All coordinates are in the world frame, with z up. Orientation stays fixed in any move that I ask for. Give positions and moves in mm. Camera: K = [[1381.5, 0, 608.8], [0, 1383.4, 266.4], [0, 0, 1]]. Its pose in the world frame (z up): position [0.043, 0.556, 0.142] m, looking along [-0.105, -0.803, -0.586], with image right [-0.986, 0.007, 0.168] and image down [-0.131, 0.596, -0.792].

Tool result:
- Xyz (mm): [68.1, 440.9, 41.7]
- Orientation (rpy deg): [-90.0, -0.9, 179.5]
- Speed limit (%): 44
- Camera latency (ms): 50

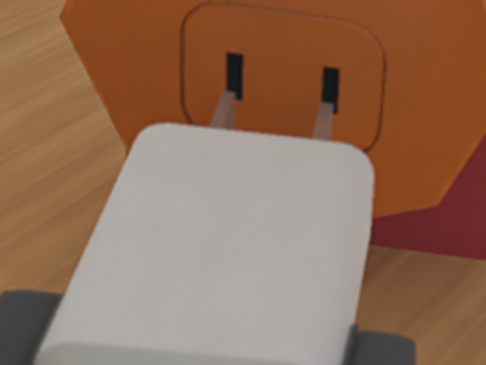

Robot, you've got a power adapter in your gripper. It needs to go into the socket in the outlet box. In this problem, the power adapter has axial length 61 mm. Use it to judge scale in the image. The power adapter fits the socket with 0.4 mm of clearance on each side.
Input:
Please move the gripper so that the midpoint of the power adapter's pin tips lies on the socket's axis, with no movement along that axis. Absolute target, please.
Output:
[68.2, 440.9, 44.9]

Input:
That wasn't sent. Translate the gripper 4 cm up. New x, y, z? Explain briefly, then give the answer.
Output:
Now at [68.1, 440.9, 41.7]
Move by [0.0, 0.0, 40.0]
x: 68.1 + 0.0 = 68.1
y: 440.9 + 0.0 = 440.9
z: 41.7 + 40.0 = 81.7
Answer: [68.1, 440.9, 81.7]
